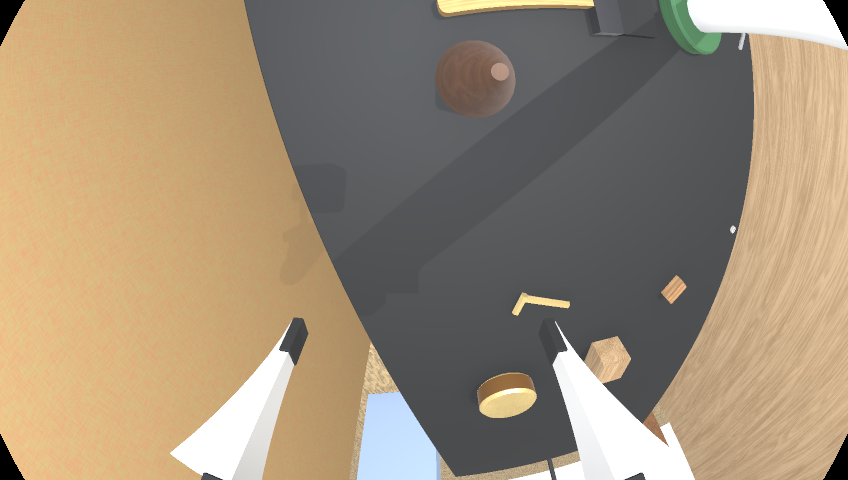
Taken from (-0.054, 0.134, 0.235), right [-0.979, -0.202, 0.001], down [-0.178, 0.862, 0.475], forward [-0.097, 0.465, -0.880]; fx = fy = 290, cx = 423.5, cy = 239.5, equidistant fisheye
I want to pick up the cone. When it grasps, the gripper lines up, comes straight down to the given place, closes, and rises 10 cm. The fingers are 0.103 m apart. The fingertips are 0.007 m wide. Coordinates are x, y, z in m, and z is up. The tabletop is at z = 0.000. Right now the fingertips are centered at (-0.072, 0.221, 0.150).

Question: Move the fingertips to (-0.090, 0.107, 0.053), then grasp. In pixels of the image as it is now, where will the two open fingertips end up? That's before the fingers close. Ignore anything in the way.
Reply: (405, 66) and (567, 80)

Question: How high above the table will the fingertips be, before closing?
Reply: 0.053 m

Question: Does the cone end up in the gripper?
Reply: Yes.
